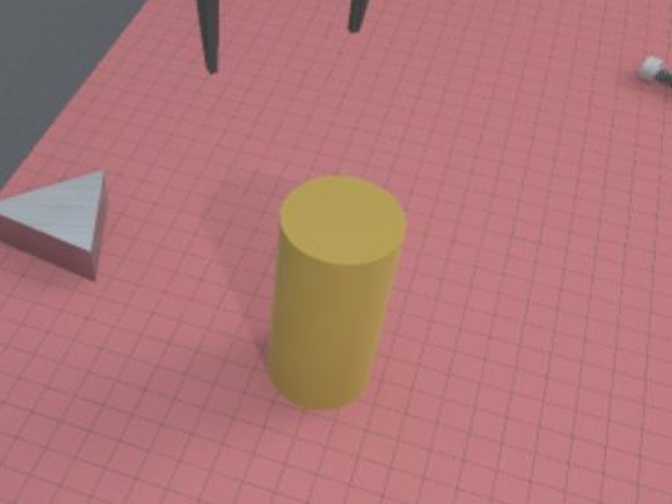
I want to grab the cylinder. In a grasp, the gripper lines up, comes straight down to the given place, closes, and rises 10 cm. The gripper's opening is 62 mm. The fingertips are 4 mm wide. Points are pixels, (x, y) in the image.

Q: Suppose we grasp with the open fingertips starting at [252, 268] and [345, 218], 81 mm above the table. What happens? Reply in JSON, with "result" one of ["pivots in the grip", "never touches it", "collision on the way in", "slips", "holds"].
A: {"result": "slips"}
